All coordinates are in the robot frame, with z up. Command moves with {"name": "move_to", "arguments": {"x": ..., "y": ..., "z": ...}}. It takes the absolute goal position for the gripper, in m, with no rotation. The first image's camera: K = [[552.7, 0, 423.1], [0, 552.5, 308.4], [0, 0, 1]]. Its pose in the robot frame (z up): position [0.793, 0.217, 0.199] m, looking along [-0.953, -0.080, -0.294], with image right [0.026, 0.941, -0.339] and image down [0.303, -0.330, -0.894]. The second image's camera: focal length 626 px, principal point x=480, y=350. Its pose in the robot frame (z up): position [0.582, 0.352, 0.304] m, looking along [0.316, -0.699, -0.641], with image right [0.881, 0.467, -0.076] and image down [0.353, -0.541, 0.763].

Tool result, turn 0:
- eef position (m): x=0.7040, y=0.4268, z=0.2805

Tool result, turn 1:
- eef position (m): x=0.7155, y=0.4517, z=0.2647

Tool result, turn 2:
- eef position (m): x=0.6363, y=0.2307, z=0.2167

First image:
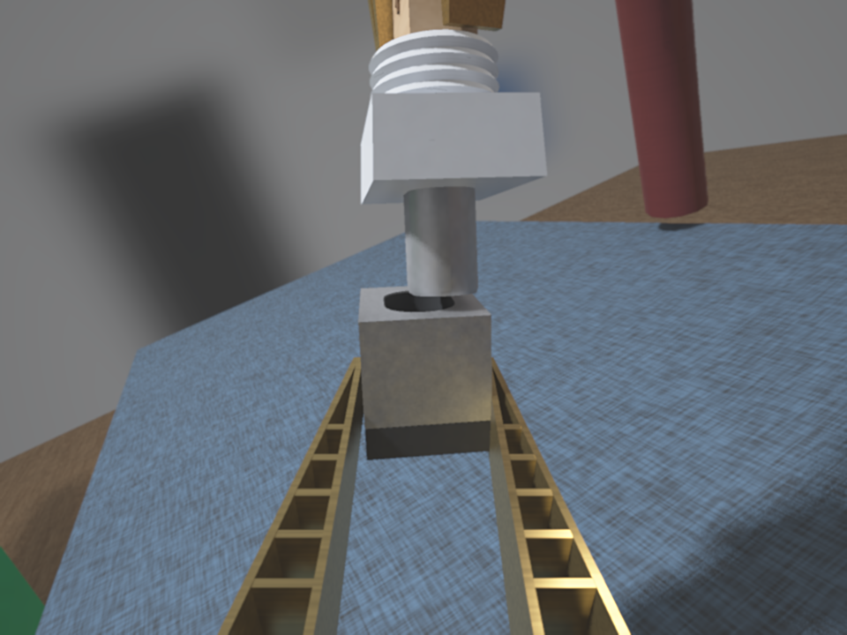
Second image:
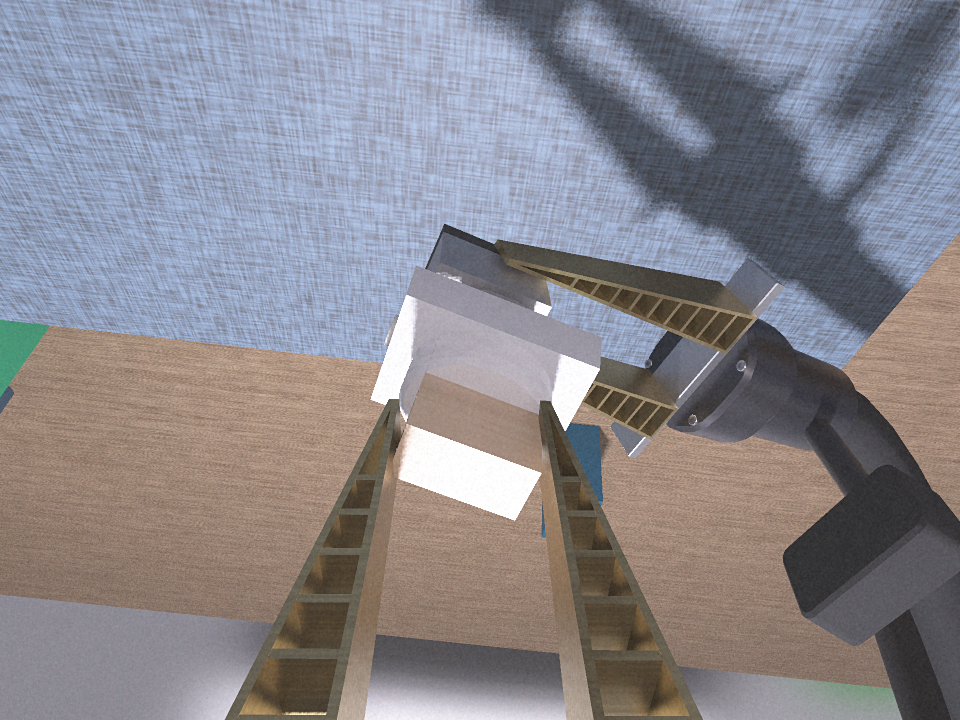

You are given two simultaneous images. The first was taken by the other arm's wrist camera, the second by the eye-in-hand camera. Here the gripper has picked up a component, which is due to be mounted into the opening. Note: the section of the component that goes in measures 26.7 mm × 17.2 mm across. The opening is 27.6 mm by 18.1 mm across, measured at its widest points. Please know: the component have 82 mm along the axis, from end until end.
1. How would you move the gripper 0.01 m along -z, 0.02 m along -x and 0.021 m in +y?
{"name": "move_to", "arguments": {"x": 0.6163, "y": 0.2517, "z": 0.2067}}

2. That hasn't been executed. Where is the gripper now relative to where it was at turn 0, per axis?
x=-0.0677, y=-0.1961, z=-0.0638

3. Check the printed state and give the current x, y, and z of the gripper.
x=0.6363, y=0.2307, z=0.2167
